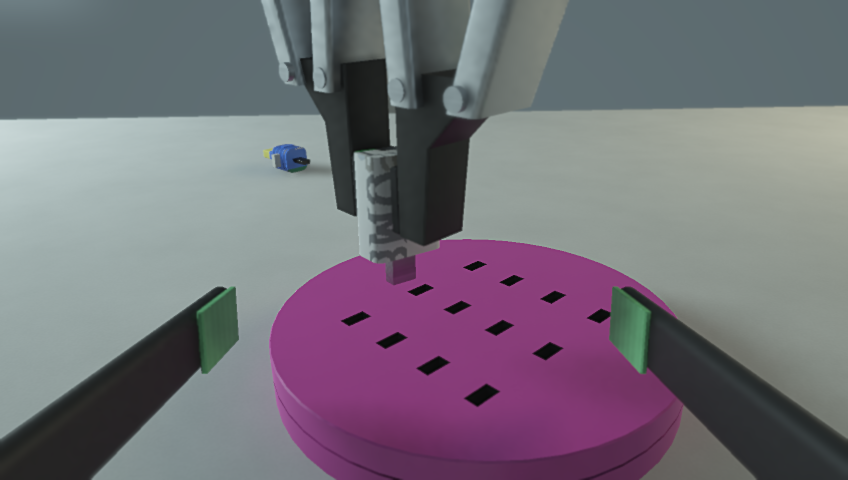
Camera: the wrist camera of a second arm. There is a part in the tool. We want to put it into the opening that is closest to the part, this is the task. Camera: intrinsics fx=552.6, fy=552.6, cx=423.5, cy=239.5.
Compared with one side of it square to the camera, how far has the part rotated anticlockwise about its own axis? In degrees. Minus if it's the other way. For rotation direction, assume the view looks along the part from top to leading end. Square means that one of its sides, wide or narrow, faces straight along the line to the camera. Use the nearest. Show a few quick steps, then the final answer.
Across its leading end, its midline runs from [389, 283] to [412, 276]
Square to the camera, that would run from [387, 280] to [414, 279]
So it's rolled about 34° anticlockwise
Answer: +34
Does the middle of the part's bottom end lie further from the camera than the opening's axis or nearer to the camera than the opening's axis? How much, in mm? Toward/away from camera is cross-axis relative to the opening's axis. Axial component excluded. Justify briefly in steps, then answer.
Leading end at [401, 280], opening at [391, 340]
Gap along the axis ≈ 17.4 mm
Pushed straight in, it lands at [403, 340]
Its miss has a component of 0.9 px nearer to the camera
Scale that way ≈ 2.09 px/mm
Offset = 0.9 / 2.09 = 0.4 mm
Answer: 0.4 mm nearer
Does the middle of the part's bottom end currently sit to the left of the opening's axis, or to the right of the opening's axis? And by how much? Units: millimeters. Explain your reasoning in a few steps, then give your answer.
Leading end at [401, 280], opening at [391, 340]
Gap along the axis ≈ 17.4 mm
Pushed straight in, it lands at [403, 340]
Its miss has a component of 11.4 px to the right
Scale that way ≈ 3.85 px/mm
Offset = 11.4 / 3.85 = 3.0 mm
Answer: 3.0 mm right
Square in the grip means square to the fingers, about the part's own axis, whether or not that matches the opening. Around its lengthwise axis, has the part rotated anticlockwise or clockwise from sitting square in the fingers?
Clockwise
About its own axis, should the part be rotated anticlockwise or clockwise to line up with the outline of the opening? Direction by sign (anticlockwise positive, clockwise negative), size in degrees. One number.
+6
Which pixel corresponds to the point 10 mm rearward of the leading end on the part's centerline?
[400, 242]
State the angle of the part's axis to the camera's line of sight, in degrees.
67
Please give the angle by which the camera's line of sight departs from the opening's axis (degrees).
58
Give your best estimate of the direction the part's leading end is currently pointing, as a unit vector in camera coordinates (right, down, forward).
[0.01, 0.95, 0.33]
